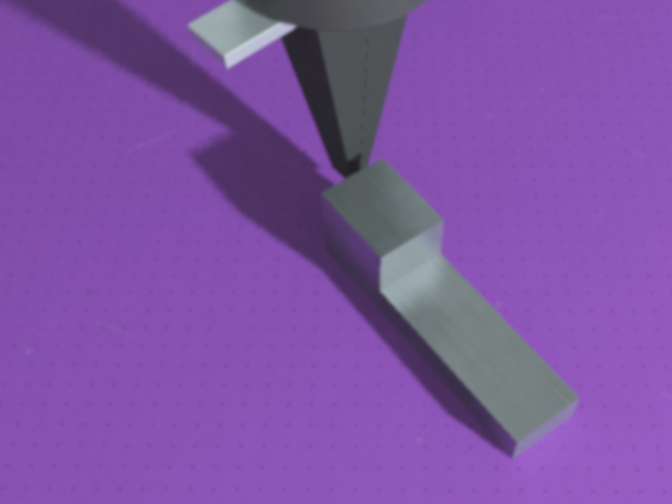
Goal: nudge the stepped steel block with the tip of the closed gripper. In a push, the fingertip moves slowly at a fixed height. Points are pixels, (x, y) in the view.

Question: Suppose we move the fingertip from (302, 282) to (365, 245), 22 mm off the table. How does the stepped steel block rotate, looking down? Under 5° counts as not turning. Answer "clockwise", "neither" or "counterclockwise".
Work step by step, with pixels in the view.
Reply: In the view, it goes mostly right.
The center of mass is at (423, 287). Projected to the push's height, it's at (423, 280).
The push's line passes above the center of mass.
Pushing right, above the center of mass, turns it clockwise.
Answer: clockwise
